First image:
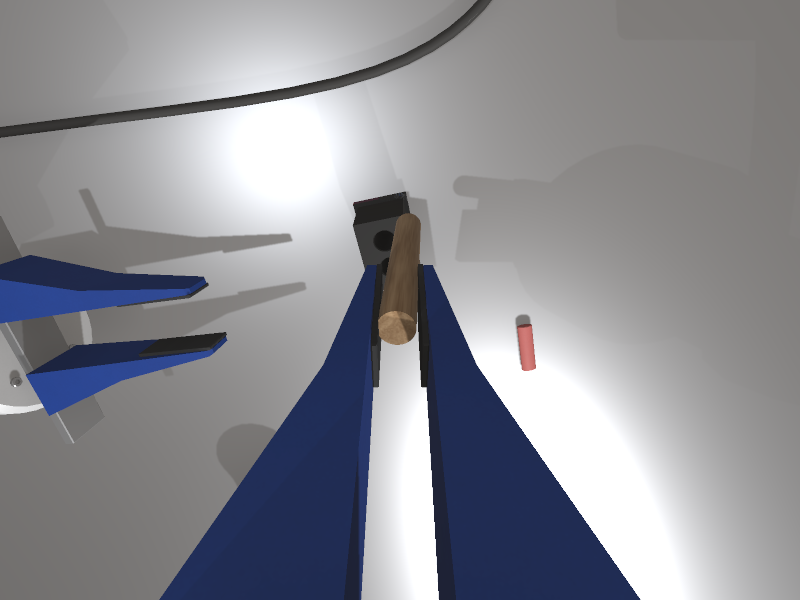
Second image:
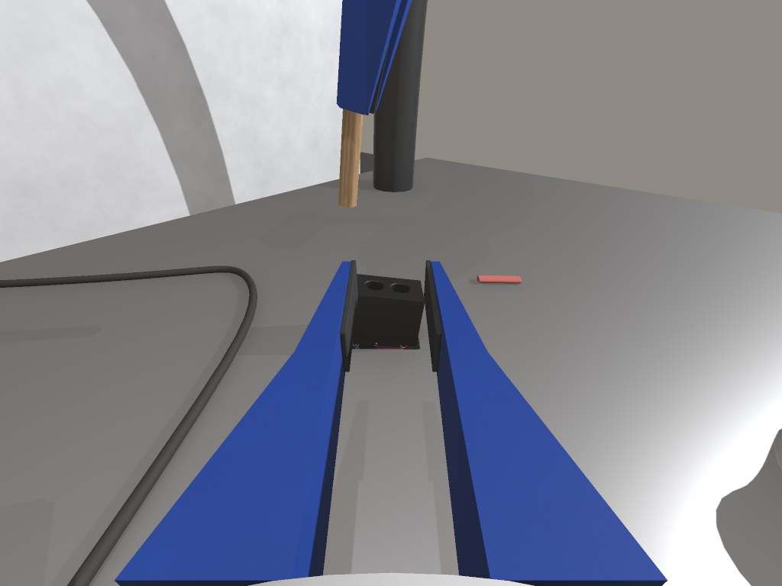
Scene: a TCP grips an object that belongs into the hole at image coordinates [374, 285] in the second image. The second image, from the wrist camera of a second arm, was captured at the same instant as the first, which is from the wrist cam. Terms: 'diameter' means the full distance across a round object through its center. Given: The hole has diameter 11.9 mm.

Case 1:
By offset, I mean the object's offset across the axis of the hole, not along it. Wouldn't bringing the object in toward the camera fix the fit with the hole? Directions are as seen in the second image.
Yes

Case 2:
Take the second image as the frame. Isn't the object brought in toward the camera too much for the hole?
No

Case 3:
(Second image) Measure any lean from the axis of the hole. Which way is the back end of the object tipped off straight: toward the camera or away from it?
The back end is tipped toward the camera.

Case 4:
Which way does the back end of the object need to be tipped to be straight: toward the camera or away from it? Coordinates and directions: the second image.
The back end needs to be tipped away from the camera.

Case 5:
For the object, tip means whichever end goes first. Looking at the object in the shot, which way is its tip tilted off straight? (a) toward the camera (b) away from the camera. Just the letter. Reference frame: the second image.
b

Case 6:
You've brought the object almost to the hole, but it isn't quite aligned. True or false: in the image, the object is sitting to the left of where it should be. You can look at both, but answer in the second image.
True

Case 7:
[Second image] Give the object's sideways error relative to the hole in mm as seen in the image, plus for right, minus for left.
-21.4 mm
